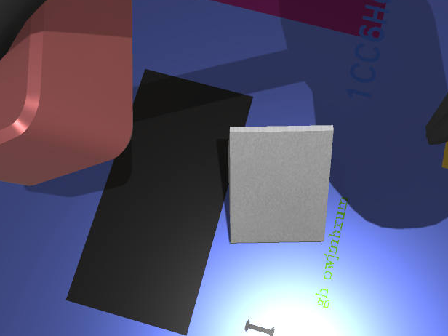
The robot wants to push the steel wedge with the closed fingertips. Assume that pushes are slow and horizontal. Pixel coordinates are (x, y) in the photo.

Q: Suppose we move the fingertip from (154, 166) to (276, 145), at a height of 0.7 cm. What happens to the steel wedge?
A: It slides, and turns clockwise by about 35° (seen from above).
